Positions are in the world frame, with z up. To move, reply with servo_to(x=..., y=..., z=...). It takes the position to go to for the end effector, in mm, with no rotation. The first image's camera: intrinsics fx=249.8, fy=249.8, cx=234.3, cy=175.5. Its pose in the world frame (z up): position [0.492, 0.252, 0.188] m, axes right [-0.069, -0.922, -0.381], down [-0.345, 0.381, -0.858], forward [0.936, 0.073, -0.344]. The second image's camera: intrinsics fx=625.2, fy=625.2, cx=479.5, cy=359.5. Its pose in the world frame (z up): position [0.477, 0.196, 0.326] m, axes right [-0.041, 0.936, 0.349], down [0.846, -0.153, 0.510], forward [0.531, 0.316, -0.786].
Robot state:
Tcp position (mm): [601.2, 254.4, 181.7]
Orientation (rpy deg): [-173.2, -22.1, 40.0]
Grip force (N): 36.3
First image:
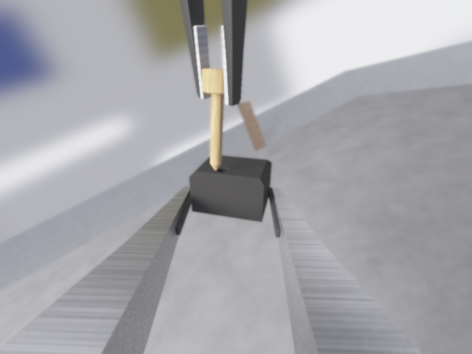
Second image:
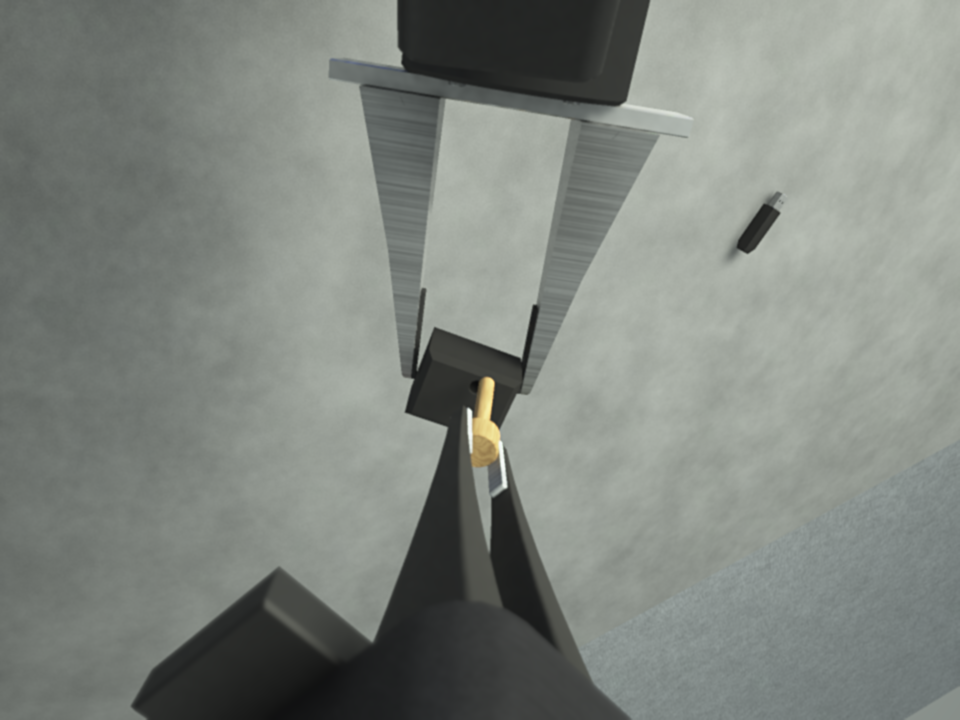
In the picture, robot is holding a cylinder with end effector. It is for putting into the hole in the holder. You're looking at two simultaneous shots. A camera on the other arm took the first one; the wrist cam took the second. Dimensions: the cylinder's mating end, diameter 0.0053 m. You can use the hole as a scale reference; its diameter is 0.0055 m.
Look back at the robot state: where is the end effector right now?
[601.2, 254.4, 181.7]
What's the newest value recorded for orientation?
[-173.2, -22.1, 40.0]
